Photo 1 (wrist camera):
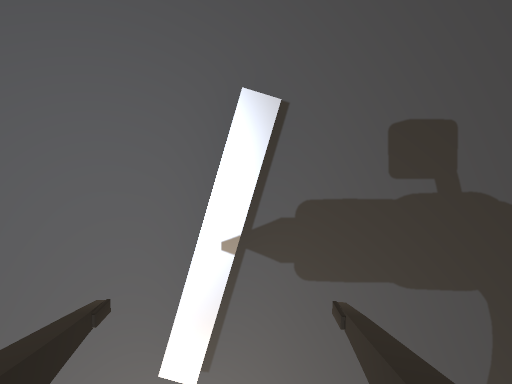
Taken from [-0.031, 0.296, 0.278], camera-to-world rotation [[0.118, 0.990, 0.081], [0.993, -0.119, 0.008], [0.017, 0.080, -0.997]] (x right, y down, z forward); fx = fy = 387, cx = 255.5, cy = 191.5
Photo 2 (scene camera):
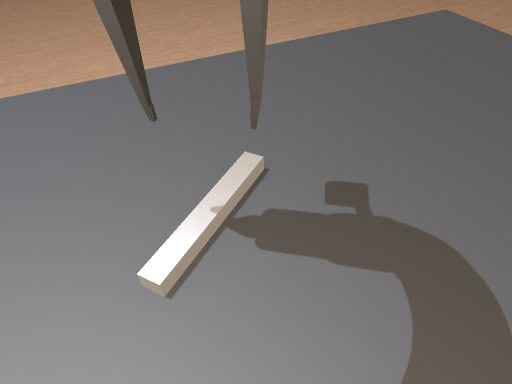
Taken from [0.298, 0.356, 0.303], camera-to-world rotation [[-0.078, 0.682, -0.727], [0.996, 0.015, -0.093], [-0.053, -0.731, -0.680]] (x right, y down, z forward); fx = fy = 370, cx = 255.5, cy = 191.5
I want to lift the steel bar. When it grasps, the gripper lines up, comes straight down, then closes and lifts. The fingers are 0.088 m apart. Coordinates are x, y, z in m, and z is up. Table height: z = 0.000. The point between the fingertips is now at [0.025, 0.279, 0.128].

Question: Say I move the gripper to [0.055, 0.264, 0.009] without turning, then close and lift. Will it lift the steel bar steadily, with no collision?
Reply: No
